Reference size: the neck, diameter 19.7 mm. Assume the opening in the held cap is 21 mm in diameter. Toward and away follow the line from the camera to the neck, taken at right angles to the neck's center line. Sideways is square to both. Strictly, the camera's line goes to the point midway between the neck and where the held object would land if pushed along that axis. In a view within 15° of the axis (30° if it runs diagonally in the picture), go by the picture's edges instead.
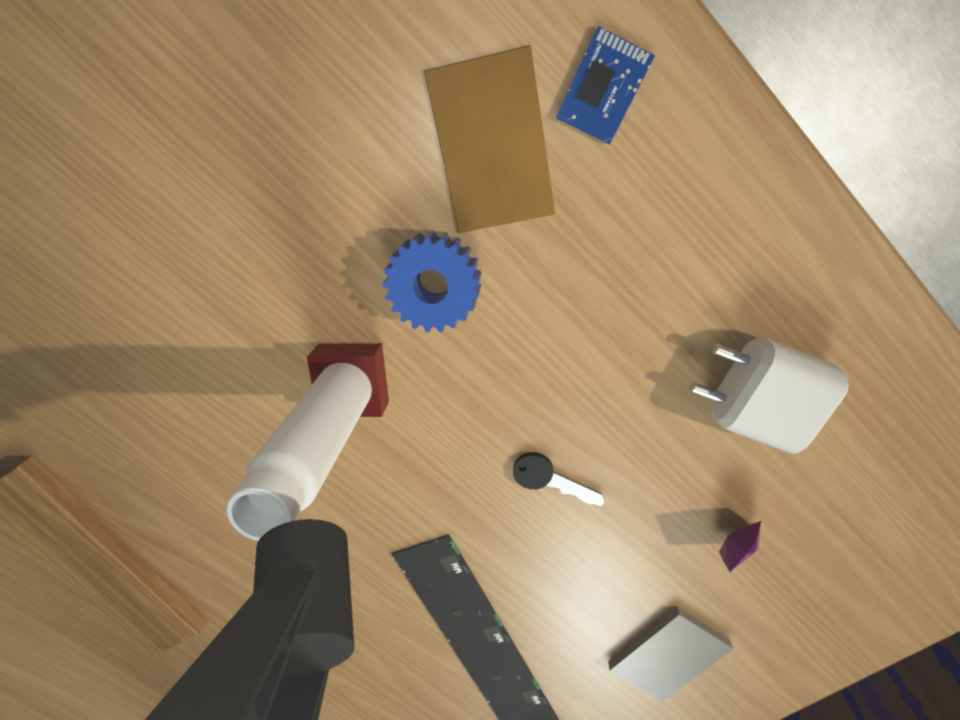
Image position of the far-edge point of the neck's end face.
[246, 538]
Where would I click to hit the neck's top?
[258, 516]
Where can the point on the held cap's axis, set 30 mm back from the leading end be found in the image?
[302, 654]
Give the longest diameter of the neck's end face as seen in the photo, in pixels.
68 px
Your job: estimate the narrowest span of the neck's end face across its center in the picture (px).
50 px
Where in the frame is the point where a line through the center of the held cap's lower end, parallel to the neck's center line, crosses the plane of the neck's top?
[313, 524]
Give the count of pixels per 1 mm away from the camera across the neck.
2.6
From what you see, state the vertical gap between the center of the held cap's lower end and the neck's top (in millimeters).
8.2 mm
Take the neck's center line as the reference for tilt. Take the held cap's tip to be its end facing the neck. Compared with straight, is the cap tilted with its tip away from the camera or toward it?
It's tilted with its tip toward the camera.
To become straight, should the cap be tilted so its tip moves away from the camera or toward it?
It should be tilted so its tip moves away from the camera.
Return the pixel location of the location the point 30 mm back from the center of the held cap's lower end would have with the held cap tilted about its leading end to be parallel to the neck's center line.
[255, 635]
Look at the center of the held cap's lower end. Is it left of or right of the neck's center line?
right
